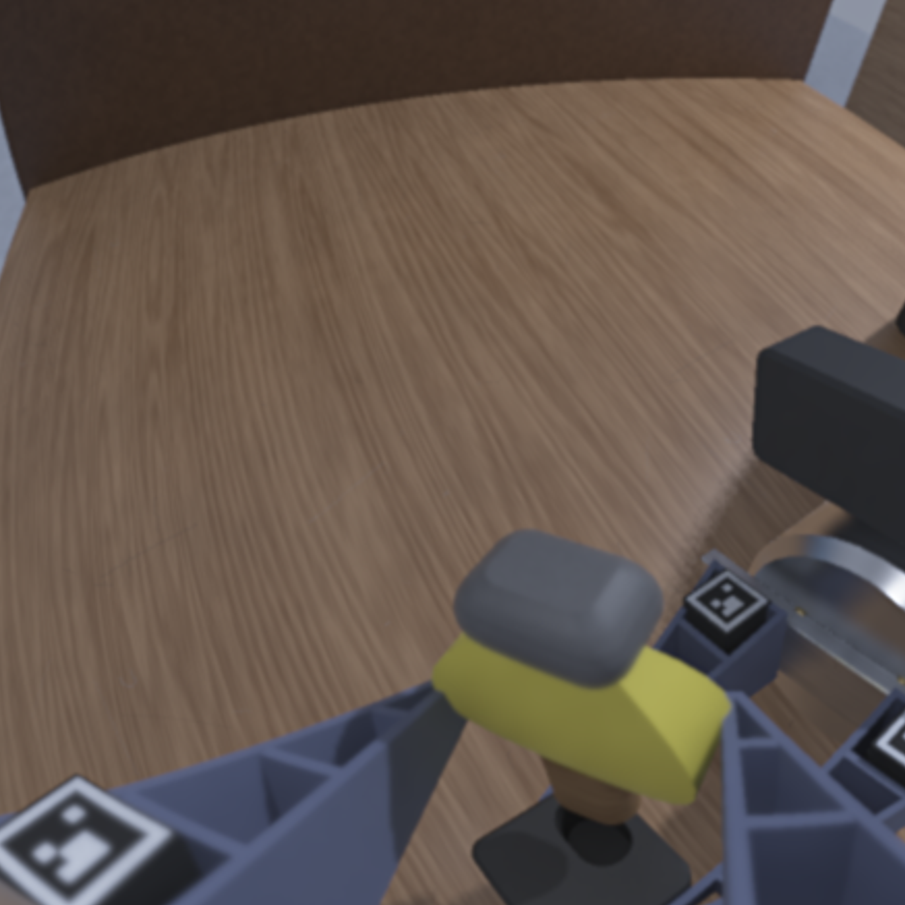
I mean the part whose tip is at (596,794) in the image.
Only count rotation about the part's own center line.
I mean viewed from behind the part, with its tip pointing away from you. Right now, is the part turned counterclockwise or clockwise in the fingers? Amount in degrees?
clockwise, 19°

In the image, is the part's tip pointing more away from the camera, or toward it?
away

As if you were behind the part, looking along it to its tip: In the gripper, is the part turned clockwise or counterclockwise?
clockwise
